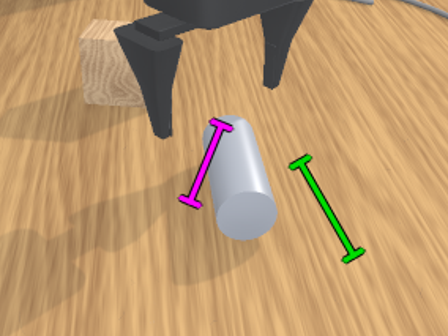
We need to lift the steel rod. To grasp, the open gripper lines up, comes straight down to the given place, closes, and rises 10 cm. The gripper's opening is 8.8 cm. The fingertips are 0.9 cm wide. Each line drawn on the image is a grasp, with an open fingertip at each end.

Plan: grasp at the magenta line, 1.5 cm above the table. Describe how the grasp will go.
It slips out as the fingers close.
